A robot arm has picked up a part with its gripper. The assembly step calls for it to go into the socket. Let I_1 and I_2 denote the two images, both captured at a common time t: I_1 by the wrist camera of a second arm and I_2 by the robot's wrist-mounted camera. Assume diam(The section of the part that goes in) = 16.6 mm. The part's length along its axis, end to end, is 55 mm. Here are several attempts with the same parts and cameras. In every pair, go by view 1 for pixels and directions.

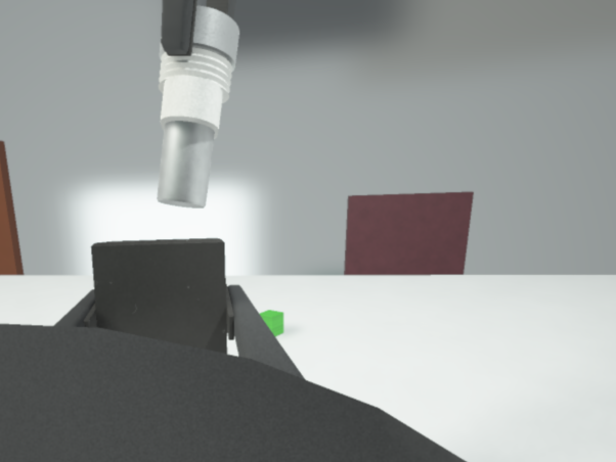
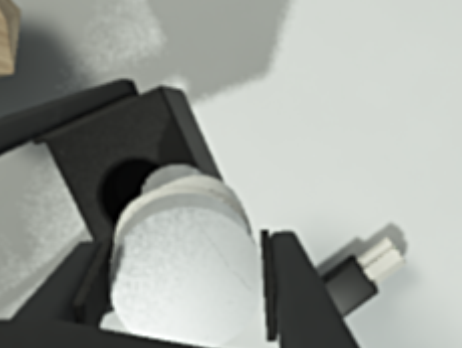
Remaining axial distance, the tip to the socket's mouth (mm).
11.3 mm

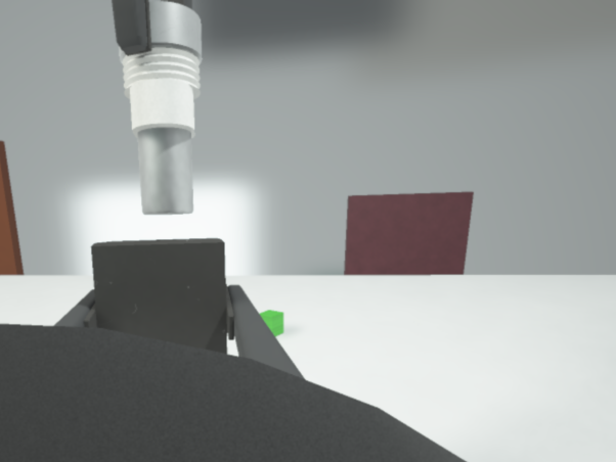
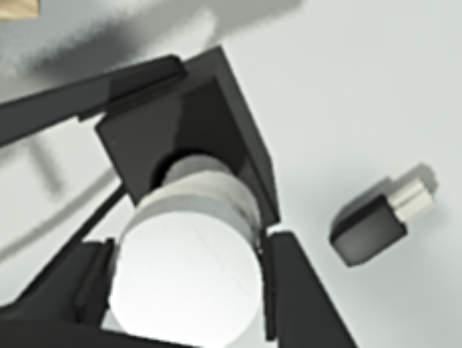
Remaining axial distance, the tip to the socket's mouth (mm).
8.1 mm
